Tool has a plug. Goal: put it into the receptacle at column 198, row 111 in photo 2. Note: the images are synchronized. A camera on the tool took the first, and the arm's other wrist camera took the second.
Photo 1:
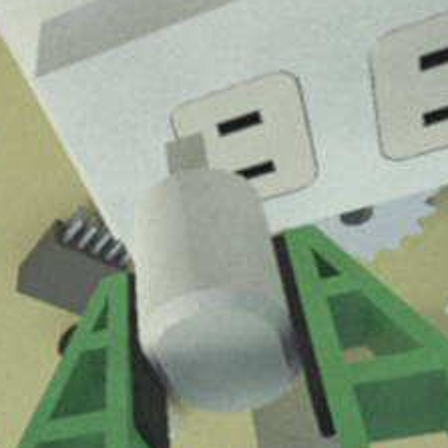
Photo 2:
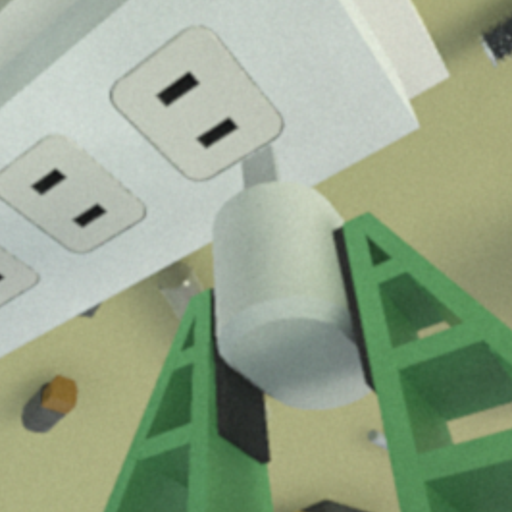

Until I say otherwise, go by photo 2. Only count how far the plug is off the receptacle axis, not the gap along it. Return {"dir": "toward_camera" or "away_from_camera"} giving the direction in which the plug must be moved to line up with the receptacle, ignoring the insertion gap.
{"dir": "toward_camera"}
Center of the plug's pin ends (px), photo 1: (194, 167)
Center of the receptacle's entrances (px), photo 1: (246, 148)
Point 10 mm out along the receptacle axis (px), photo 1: (254, 181)
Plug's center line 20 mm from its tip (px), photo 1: (206, 250)
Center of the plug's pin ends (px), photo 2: (276, 176)
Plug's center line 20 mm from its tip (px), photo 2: (289, 256)
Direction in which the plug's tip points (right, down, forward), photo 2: [0.02, -0.75, 0.66]
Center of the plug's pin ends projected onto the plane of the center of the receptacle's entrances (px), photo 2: (269, 127)
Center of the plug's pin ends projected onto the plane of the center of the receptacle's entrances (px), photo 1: (186, 116)
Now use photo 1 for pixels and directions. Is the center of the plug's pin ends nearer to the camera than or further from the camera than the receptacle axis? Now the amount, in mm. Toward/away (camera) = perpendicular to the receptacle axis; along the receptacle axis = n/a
11 mm nearer
